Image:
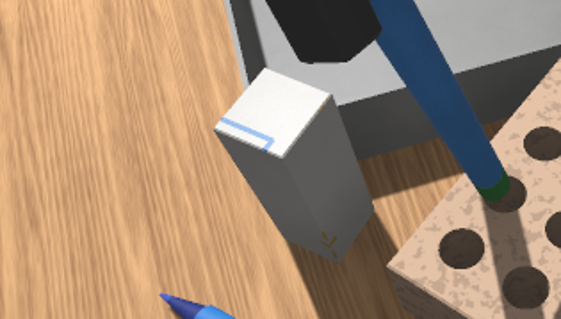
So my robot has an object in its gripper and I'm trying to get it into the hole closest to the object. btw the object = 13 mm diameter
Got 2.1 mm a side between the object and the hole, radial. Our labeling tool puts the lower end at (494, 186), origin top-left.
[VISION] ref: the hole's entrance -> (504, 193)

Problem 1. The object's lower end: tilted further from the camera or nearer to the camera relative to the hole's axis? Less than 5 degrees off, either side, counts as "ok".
further

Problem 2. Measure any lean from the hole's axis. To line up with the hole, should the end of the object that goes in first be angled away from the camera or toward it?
toward

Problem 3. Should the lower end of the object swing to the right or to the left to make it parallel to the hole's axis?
left
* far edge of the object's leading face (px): (493, 173)
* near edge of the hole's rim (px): (505, 213)
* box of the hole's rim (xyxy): [482, 175, 527, 212]
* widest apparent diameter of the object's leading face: 28 px
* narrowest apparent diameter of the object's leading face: 25 px
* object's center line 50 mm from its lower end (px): (458, 126)
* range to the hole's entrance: 26.2 cm
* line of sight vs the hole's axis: 32 degrees
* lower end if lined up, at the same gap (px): (504, 190)
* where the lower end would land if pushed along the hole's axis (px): (494, 189)
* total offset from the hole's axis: 4.3 mm
